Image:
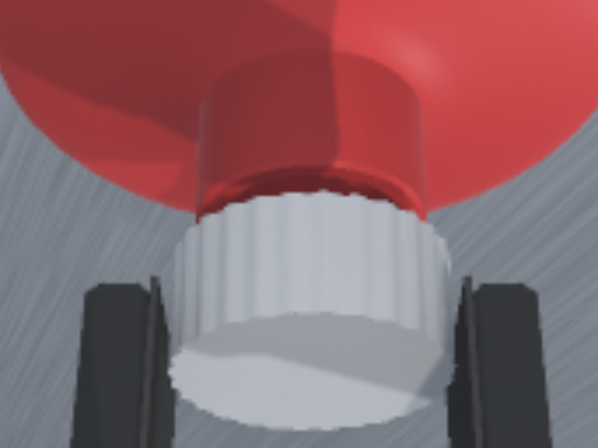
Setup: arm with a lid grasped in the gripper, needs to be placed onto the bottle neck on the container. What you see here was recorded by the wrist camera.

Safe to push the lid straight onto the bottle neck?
Yes. It's lined up and straight, so slide it straight on.
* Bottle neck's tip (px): [311, 227]
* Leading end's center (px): [311, 265]
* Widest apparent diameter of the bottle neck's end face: 221 px
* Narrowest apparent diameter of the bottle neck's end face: 114 px
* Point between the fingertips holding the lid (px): [311, 330]
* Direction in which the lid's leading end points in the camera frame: [-0.01, -0.91, 0.41]
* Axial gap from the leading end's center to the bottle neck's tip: 5 mm
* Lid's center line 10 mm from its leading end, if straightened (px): [311, 351]
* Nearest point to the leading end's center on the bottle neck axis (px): [311, 265]
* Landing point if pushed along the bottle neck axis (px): [310, 227]
